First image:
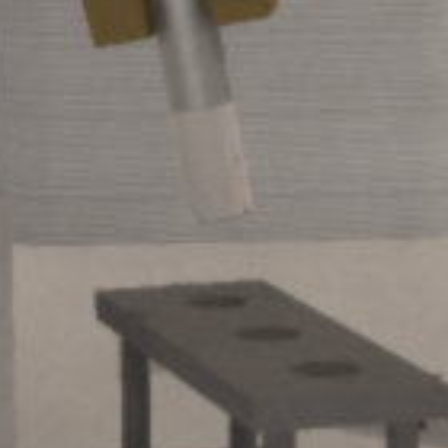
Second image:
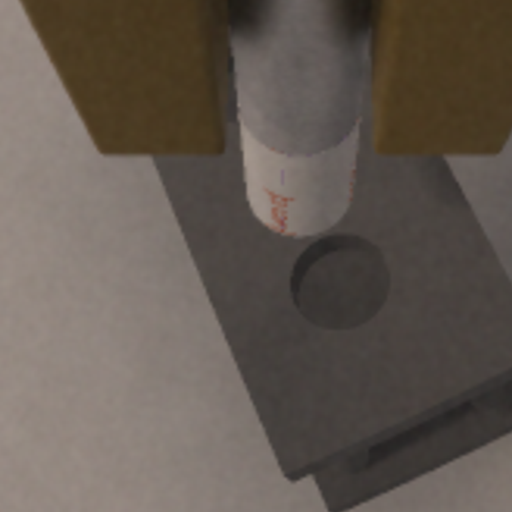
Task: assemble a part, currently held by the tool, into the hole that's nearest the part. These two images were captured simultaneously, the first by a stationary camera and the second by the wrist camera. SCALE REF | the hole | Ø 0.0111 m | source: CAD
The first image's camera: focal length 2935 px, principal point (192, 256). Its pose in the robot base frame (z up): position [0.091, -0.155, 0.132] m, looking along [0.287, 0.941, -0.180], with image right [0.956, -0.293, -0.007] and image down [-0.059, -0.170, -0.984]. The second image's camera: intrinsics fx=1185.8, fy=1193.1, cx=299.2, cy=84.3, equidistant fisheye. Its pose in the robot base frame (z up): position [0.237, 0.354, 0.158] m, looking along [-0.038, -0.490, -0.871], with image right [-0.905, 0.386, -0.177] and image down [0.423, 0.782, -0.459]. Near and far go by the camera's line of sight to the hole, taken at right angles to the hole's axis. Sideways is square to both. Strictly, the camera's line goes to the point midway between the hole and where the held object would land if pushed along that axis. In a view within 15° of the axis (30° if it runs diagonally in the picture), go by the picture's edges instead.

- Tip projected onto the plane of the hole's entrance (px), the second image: (324, 241)
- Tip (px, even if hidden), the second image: (299, 188)
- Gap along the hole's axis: 15.5 mm
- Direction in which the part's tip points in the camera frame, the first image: [0.18, 0.97, 0.17]
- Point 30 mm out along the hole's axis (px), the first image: (214, 126)

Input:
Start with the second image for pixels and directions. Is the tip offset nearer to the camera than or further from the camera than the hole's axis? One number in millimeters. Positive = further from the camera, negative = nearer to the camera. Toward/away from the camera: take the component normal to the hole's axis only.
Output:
5.0

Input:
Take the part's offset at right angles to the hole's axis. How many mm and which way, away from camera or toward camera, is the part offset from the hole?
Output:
5.0 mm away from the camera.
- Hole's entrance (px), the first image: (215, 302)
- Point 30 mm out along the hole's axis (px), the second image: (289, 172)
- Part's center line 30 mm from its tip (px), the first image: (189, 39)
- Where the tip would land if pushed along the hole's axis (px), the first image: (222, 307)
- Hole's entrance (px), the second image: (340, 281)
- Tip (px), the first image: (222, 216)
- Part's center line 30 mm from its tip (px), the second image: (299, 31)

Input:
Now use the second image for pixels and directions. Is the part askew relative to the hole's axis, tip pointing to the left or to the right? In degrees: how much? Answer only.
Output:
Left, 10 degrees

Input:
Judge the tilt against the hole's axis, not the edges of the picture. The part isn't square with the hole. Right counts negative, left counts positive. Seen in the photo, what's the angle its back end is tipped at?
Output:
-10°
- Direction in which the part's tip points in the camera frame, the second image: [0.00, 0.48, 0.88]
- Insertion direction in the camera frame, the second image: [0.18, 0.46, 0.87]

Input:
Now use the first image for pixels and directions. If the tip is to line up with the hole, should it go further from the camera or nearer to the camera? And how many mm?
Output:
Further, 4.8 mm

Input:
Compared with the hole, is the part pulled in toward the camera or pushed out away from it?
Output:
Pulled in

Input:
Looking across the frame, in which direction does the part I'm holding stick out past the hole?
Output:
To the right.

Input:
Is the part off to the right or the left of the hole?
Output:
It's off to the right.
